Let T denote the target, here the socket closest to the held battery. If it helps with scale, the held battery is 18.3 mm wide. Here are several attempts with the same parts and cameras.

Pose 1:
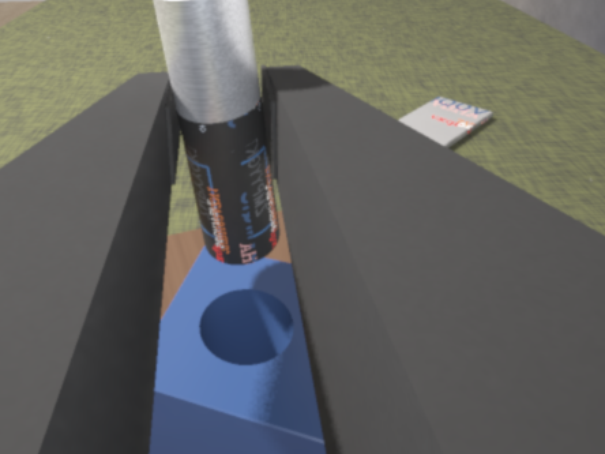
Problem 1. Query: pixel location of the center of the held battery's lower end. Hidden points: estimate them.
(242, 235)
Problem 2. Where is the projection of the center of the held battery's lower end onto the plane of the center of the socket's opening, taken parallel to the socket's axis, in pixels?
(244, 284)

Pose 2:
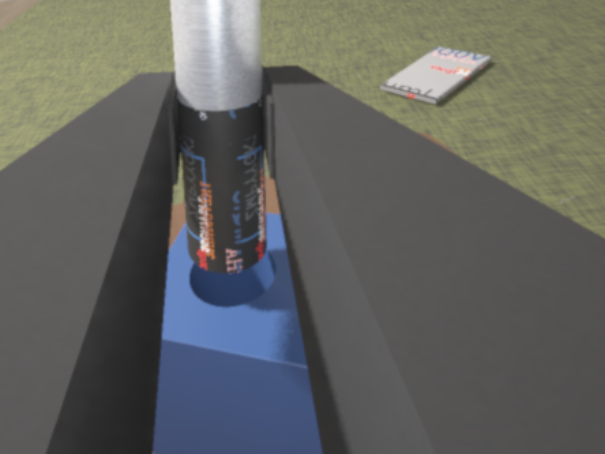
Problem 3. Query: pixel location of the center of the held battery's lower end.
(227, 246)
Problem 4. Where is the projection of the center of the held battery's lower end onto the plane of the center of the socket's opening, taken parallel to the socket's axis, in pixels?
(233, 279)

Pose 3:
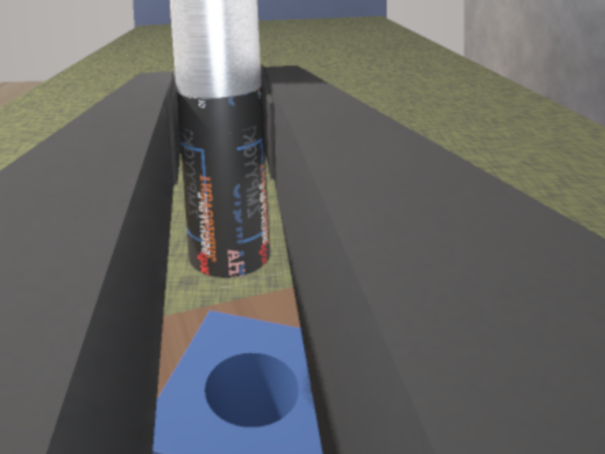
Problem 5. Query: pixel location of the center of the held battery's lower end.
(229, 254)
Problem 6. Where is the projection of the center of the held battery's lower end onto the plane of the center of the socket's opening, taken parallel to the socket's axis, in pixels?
(235, 381)

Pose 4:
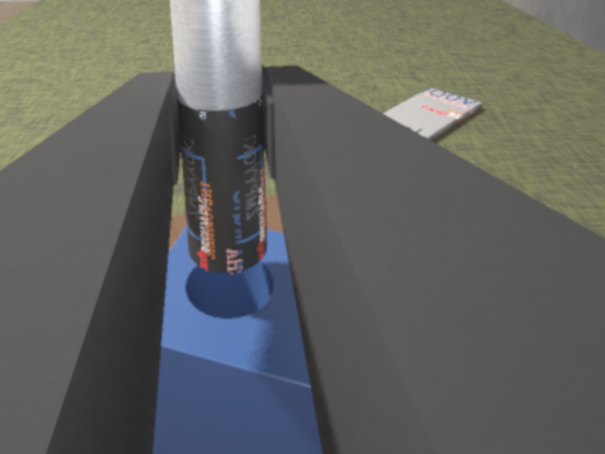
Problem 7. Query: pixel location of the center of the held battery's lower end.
(227, 246)
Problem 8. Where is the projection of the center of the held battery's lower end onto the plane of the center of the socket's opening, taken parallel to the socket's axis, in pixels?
(229, 287)

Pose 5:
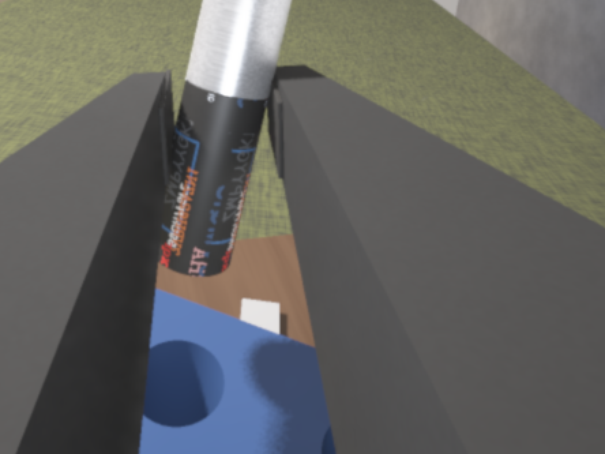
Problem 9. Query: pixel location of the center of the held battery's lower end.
(189, 253)
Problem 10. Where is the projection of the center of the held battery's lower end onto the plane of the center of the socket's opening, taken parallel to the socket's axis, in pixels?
(181, 356)

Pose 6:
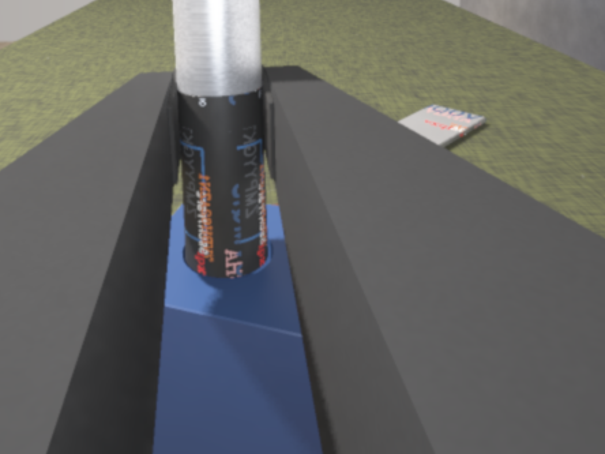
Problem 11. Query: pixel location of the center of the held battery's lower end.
(226, 255)
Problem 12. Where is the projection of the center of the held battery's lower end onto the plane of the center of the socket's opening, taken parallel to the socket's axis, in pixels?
(227, 264)

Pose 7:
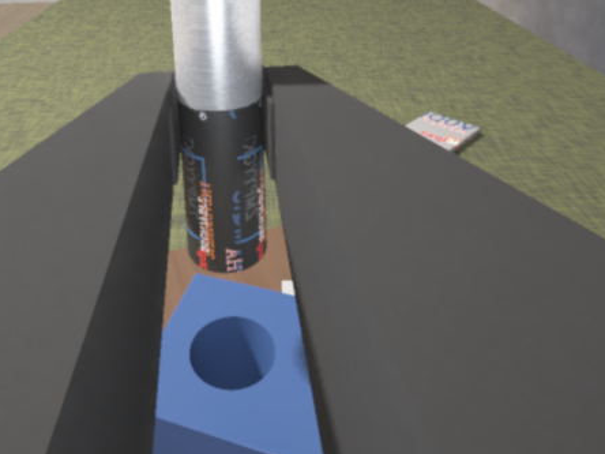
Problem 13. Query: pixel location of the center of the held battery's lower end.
(227, 246)
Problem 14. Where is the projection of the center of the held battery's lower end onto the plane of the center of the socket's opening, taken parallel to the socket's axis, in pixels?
(232, 350)

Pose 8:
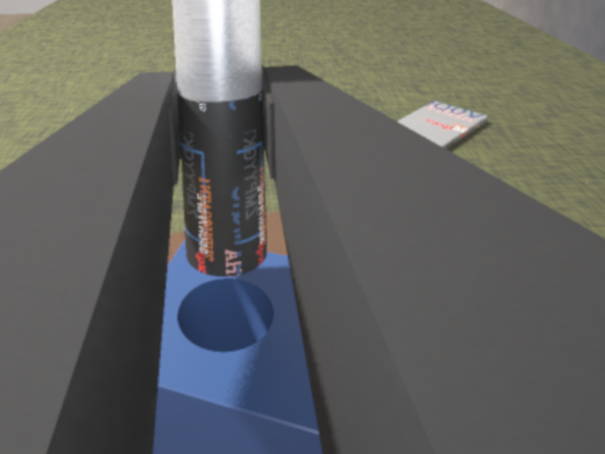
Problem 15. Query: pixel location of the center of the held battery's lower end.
(226, 252)
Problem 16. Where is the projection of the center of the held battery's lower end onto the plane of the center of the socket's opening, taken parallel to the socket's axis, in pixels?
(228, 293)
